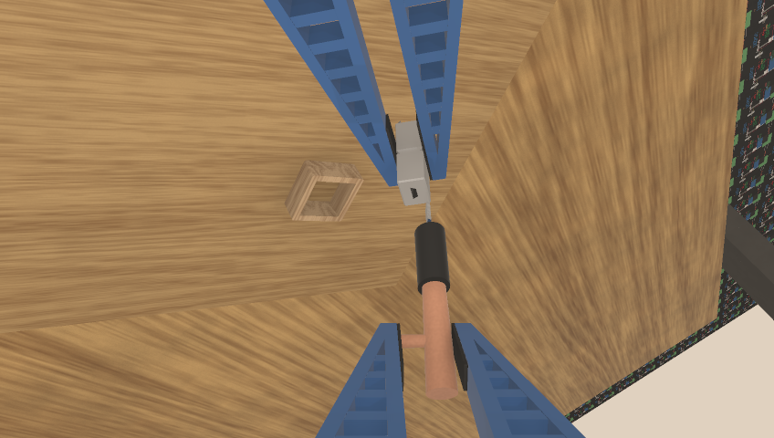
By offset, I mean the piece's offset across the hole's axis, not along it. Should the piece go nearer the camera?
No
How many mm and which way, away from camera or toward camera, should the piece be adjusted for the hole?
1 mm away from the camera.
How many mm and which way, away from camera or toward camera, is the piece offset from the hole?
1 mm toward the camera.
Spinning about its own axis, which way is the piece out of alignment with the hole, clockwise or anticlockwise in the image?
It's out clockwise.
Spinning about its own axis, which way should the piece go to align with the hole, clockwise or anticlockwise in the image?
It should go anticlockwise.
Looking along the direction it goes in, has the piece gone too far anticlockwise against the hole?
No
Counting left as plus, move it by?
3 mm
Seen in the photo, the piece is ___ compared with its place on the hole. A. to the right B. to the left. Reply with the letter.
A
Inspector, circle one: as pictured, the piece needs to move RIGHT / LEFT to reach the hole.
Left
